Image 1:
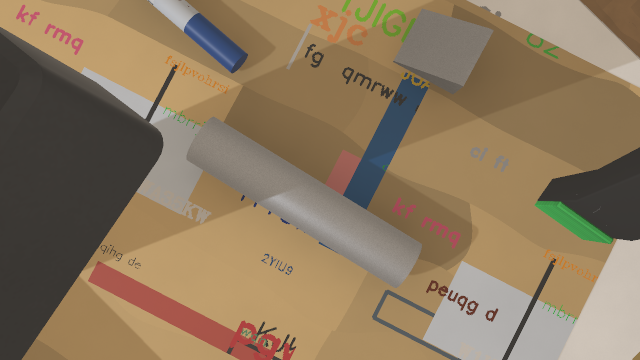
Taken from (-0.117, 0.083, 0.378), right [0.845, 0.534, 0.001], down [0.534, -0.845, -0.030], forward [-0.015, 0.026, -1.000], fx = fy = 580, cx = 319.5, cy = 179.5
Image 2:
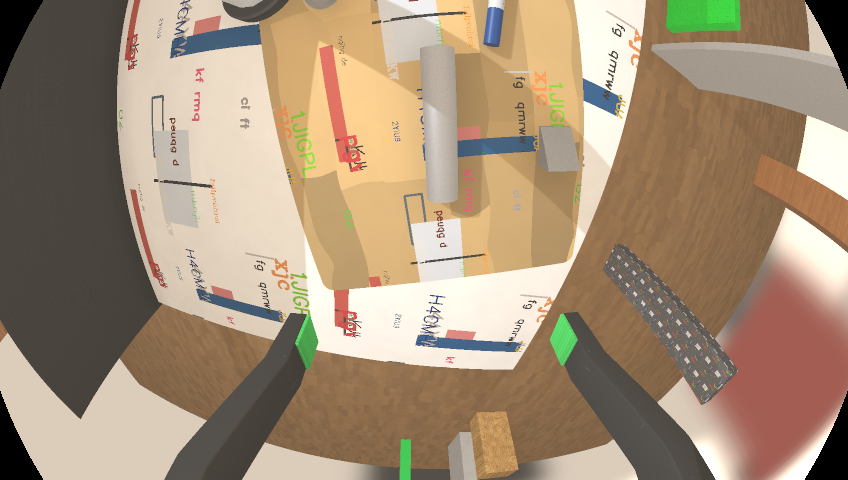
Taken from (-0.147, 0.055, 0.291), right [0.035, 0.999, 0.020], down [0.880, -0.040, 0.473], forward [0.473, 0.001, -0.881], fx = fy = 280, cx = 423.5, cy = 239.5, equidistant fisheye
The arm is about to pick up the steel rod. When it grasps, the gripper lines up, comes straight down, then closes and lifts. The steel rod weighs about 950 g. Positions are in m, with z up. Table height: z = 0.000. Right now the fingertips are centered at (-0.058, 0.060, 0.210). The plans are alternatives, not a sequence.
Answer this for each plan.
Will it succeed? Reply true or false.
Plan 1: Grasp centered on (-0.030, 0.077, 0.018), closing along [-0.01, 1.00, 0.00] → false
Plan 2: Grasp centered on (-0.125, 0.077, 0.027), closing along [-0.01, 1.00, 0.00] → false
